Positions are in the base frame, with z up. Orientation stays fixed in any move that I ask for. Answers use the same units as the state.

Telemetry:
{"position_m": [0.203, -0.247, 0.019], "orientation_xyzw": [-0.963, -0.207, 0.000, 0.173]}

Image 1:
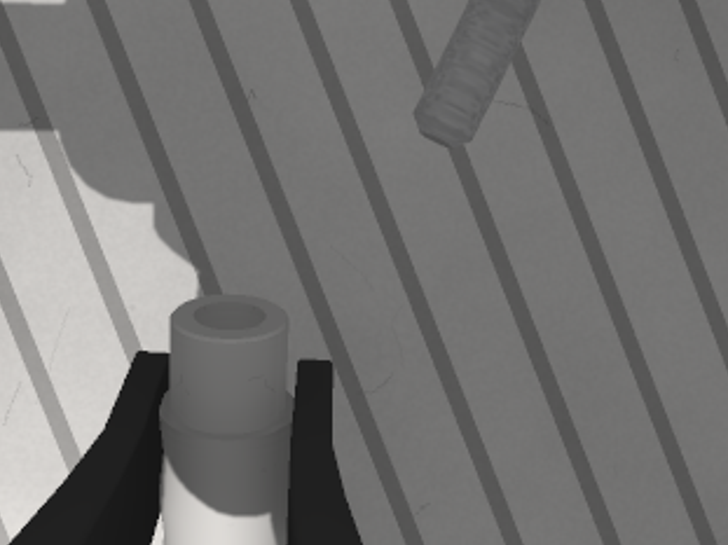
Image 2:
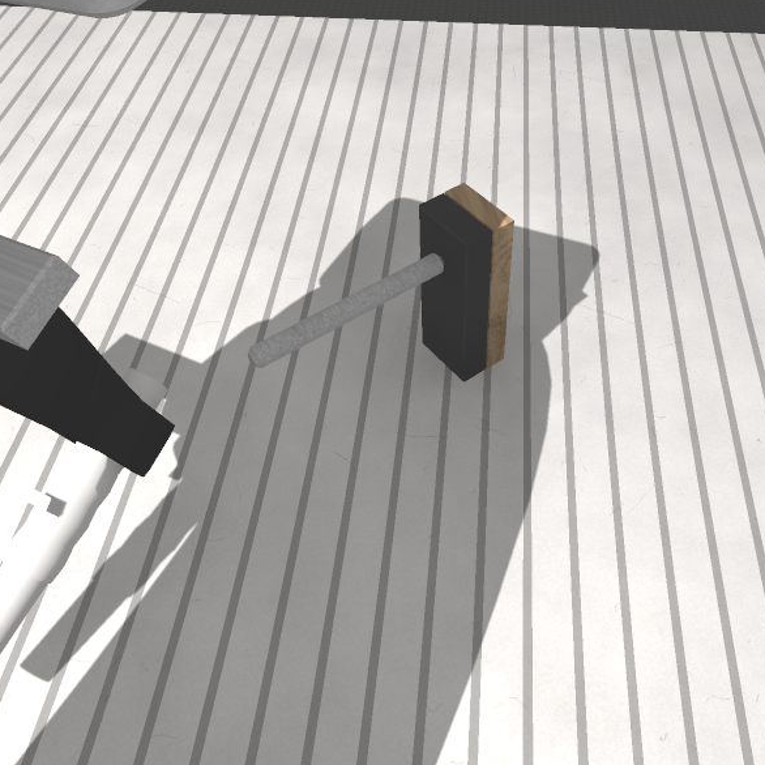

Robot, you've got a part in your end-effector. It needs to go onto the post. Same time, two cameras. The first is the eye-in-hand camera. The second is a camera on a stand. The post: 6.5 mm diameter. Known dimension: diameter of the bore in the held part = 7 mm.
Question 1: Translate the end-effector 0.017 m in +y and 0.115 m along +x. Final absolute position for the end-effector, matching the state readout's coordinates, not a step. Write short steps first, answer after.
Now at [0.203, -0.247, 0.019]
Move by [0.115, 0.017, 0.000]
x: 0.203 + 0.115 = 0.318
y: -0.247 + 0.017 = -0.230
z: 0.019 + 0.000 = 0.019
=> [0.318, -0.230, 0.019]
